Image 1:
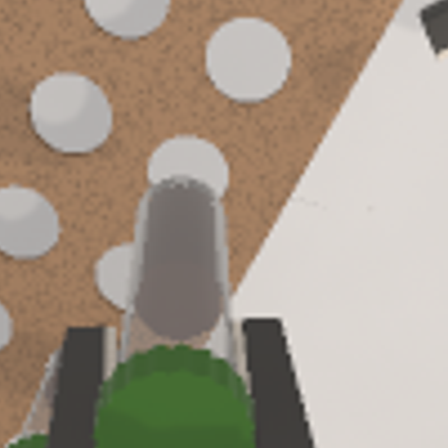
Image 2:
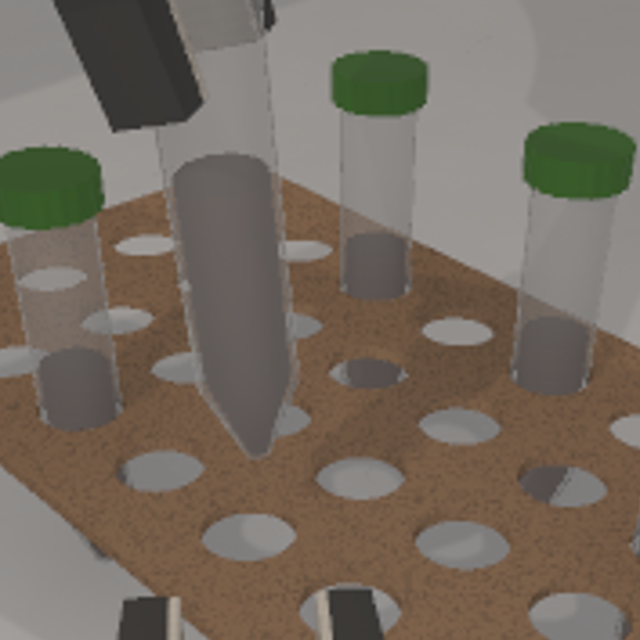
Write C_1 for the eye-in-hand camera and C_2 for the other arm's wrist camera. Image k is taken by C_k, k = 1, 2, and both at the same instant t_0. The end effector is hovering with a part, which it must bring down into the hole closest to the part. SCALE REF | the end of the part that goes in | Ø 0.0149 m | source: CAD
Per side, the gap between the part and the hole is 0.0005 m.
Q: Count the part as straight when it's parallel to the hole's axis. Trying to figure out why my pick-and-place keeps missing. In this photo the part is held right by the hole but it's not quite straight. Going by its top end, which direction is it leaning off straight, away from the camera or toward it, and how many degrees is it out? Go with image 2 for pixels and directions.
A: Toward the camera, 3°
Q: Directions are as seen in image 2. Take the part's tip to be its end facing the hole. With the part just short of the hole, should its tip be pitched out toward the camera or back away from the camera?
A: Out toward the camera
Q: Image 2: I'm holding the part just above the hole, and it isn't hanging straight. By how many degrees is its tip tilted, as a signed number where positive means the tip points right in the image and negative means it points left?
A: 4°
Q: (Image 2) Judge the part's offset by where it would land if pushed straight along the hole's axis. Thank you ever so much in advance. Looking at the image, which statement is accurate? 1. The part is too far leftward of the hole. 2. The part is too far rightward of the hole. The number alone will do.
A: 2
